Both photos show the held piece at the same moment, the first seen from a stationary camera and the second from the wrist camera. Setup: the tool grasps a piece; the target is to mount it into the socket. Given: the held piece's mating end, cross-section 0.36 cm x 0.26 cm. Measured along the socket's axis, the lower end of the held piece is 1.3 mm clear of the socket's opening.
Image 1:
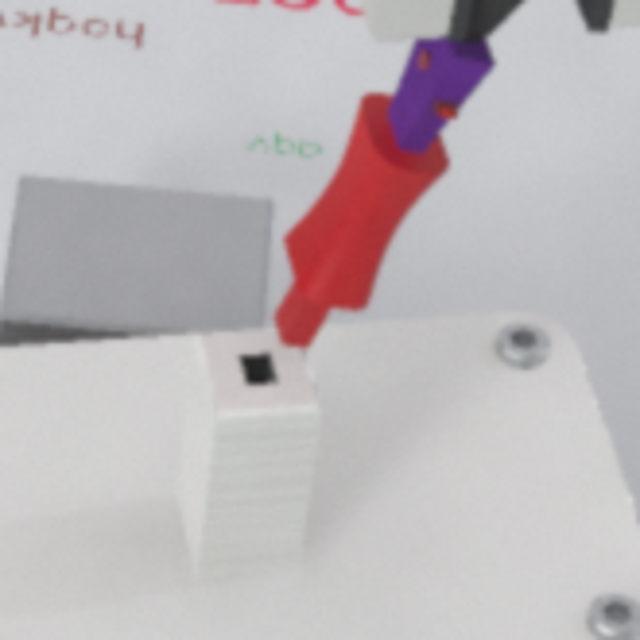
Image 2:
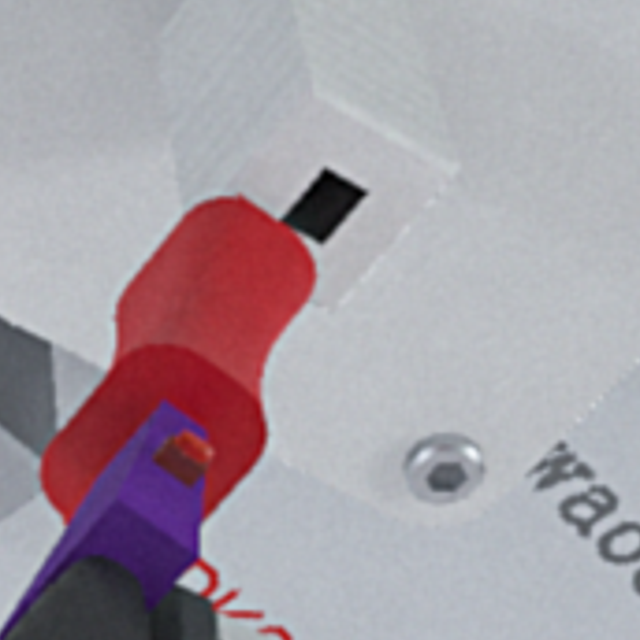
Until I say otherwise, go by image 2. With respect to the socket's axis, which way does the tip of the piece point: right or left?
Right
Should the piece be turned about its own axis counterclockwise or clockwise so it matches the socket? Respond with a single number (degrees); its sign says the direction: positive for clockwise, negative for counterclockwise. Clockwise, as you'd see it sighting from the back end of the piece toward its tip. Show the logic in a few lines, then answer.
Across its tip, its midline runs from (218, 217) to (260, 248)
Matched to the socket, that would run from (218, 217) to (260, 248)
So it's rolled about 0°
Final answer: 0
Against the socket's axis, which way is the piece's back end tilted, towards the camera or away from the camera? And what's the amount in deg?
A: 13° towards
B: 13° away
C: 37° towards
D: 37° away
A
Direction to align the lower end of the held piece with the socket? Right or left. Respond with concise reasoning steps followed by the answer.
Tip at (239, 232), socket at (324, 206)
Gap along the axis ≈ 1.3 mm
Pushed straight in, it lands at (236, 219)
Its miss has a component of 87.8 px left
Scale that way ≈ 20.31 px/mm
Offset = 87.8 / 20.31 = 4.3 mm
Final answer: Right
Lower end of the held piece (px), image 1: (290, 333)
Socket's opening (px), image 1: (258, 369)
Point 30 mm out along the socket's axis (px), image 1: (292, 110)
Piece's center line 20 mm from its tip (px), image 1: (385, 167)
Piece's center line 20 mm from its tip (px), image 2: (168, 411)
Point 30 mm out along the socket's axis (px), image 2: (425, 608)
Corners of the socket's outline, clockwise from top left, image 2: (325, 165), (370, 191), (323, 246), (277, 221)
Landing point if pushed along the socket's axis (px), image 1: (288, 343)
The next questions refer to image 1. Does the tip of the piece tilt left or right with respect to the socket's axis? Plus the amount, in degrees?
17° left
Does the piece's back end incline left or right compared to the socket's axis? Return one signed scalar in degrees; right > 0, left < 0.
17
